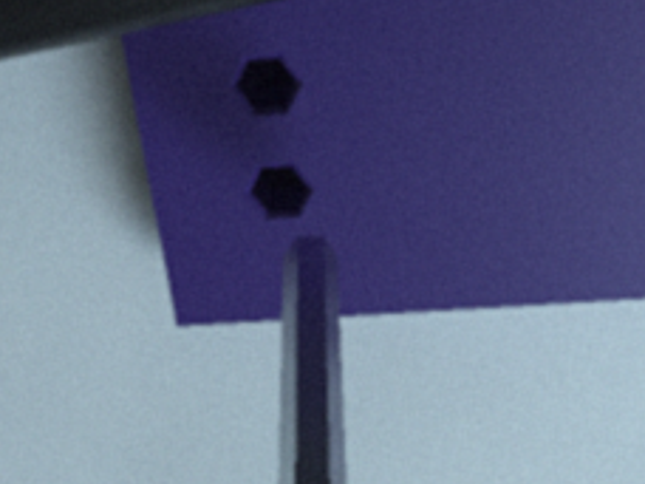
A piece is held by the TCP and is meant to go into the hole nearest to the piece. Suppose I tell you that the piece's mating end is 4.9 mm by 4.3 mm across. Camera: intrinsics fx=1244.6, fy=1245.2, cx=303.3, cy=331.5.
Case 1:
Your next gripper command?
Tilt the piece's rear end 2° left, pivoting on its tip. Roll it 6° counterclockwise, as seen from its rear end. Move the piece 0.0035 m left and 0.0009 m towards the camera. Then slide it straight in.
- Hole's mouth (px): (278, 191)
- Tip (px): (310, 254)
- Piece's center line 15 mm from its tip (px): (311, 349)
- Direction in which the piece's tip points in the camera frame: [0.00, -0.58, 0.82]
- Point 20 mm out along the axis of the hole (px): (266, 306)
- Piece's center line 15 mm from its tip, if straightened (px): (304, 350)
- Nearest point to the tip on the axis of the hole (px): (273, 243)
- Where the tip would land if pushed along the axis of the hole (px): (313, 202)
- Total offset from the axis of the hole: 0.0036 m
